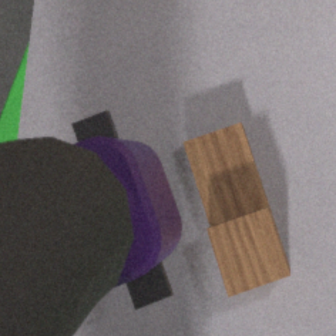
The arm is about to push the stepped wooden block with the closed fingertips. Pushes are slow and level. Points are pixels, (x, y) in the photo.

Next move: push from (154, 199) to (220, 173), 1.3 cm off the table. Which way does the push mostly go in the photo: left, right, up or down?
right

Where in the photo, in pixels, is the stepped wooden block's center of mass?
(240, 218)

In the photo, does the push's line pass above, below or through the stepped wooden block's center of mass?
Above it

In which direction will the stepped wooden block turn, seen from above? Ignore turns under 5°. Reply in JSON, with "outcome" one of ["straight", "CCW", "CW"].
{"outcome": "CW"}
